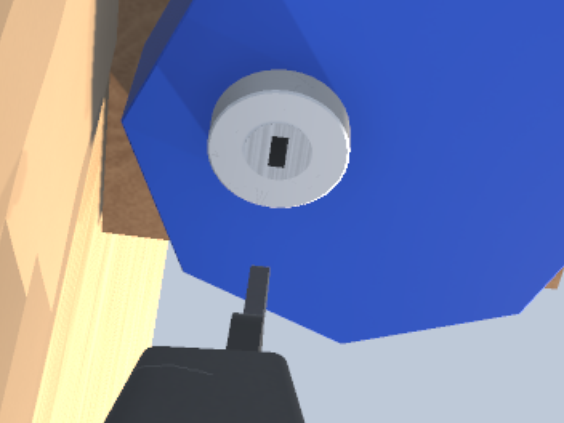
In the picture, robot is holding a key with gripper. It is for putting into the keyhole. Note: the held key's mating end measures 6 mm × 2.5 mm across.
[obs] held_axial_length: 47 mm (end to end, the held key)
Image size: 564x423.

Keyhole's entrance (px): (278, 152)
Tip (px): (260, 271)
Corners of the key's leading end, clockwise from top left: (251, 265), (270, 266), (269, 277), (251, 275)
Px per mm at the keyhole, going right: 5.7
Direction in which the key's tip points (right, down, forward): [0.06, -0.45, 0.89]
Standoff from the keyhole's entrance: 42 mm
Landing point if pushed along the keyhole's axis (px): (276, 107)
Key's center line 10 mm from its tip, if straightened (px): (255, 322)
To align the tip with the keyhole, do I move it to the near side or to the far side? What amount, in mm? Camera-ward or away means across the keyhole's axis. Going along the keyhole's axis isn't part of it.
9 mm to the far side
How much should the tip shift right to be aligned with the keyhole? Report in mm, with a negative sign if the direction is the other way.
1
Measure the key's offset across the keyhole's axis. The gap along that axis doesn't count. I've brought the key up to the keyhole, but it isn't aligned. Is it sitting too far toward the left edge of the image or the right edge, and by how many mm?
The left edge, 1 mm
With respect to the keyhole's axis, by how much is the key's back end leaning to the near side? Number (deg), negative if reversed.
4
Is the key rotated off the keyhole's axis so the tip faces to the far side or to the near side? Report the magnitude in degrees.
4° to the far side
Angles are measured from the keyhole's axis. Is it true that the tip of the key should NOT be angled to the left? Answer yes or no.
no
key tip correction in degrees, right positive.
-2
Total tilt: 5°
